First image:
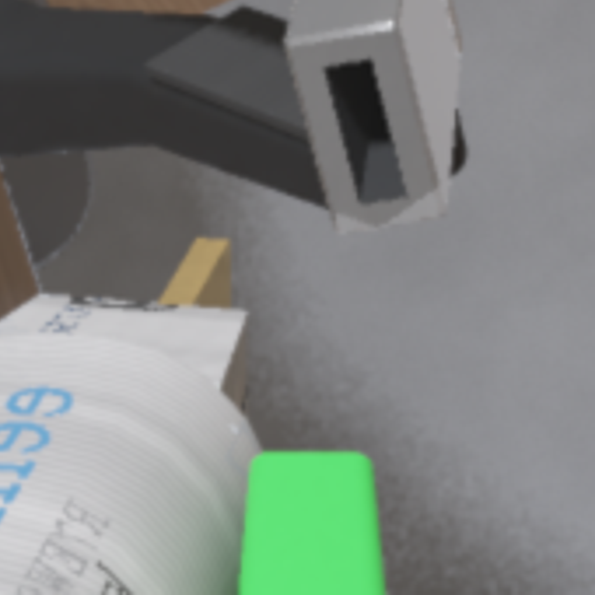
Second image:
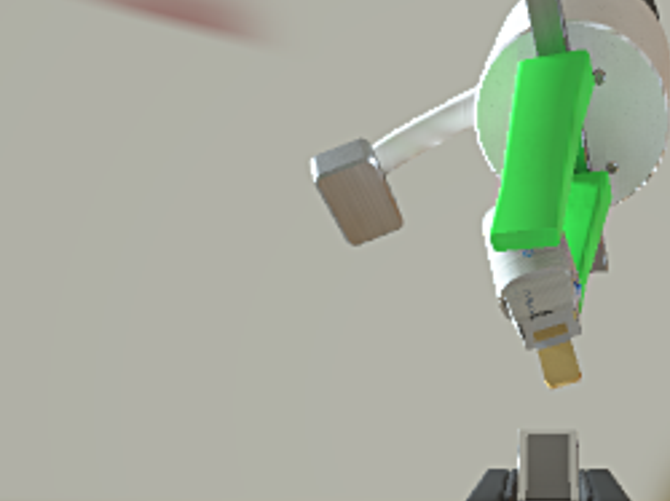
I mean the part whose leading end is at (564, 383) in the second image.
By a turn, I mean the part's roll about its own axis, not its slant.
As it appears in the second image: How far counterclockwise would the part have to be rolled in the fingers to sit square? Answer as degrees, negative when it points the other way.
-1
